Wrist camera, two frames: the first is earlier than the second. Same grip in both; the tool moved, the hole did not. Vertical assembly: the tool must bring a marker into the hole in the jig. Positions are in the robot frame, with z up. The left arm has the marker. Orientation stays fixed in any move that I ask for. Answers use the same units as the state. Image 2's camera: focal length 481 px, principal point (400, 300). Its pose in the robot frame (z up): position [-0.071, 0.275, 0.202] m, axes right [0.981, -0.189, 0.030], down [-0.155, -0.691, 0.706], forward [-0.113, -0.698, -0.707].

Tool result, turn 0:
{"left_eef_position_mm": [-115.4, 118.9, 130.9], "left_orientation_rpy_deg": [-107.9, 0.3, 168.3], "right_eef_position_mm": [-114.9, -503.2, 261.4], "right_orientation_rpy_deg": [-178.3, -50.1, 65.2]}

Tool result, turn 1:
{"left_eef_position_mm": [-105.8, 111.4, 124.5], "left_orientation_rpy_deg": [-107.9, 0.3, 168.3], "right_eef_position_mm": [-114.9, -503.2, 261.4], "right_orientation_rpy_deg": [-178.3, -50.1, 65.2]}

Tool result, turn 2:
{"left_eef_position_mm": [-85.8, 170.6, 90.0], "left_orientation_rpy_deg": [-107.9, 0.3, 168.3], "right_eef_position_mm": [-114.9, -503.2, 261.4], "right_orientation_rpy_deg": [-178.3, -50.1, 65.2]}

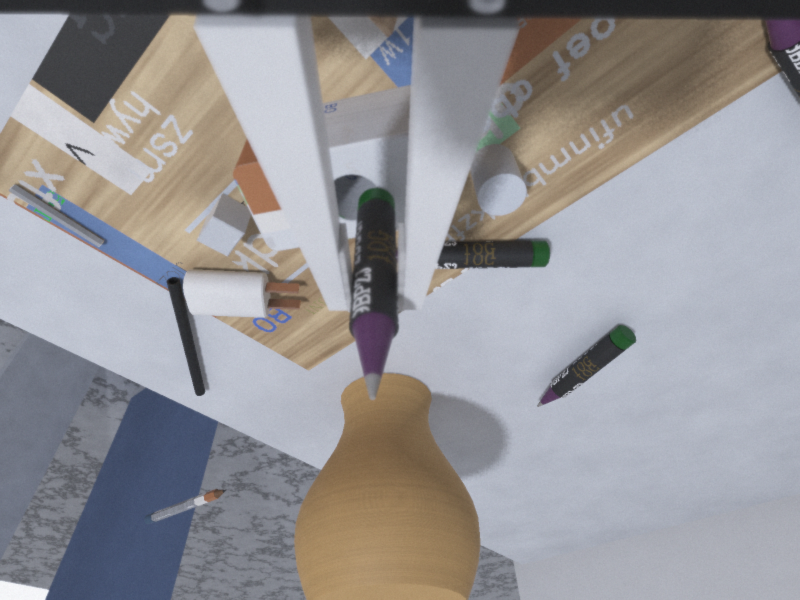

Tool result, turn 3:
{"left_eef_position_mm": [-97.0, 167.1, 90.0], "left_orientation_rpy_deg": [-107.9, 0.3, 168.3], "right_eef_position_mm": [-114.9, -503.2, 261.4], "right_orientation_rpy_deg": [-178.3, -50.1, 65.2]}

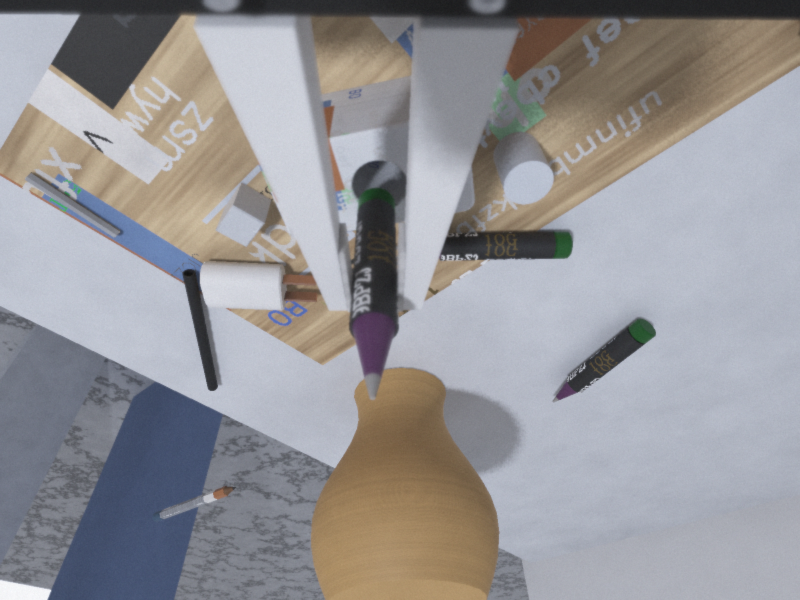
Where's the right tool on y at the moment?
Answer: -503.2

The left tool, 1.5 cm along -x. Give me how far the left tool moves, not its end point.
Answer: [-15.0, 0.0, 0.0]

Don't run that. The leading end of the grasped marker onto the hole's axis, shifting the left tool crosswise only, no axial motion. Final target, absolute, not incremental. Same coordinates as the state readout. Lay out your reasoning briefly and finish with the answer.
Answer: Now at [-97.0, 167.1, 90.0]
Move by [2.6, 6.1, 0.0]
x: -97.0 + 2.6 = -94.4
y: 167.1 + 6.1 = 173.2
z: 90.0 + 0.0 = 90.0
Answer: [-94.4, 173.2, 90.0]

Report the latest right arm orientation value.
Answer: [-178.3, -50.1, 65.2]

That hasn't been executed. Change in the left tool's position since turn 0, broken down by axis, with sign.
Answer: [18.4, 48.2, -40.9]
